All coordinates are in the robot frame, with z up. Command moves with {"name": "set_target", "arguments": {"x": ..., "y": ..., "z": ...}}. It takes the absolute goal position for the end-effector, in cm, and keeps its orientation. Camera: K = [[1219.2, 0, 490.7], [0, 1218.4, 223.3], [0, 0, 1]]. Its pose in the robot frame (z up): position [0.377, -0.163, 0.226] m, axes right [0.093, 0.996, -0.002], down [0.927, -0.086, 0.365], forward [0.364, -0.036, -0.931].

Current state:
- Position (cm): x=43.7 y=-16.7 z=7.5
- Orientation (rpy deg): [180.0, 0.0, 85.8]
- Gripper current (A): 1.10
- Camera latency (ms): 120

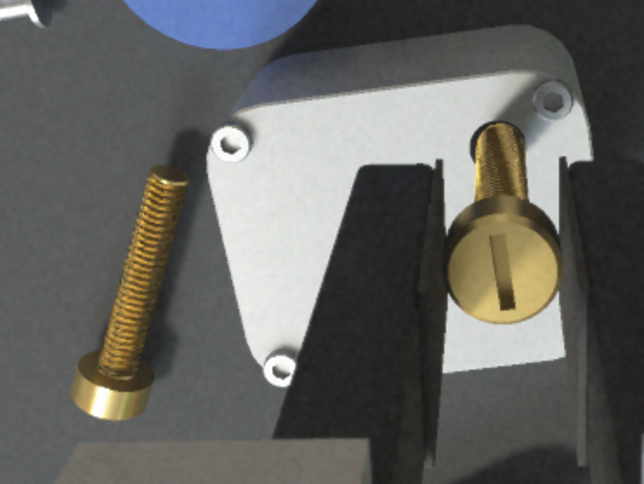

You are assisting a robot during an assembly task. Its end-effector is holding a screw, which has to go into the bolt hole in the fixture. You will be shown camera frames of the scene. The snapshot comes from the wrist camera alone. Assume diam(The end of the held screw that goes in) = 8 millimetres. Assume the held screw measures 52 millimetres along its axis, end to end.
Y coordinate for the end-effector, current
-16.7
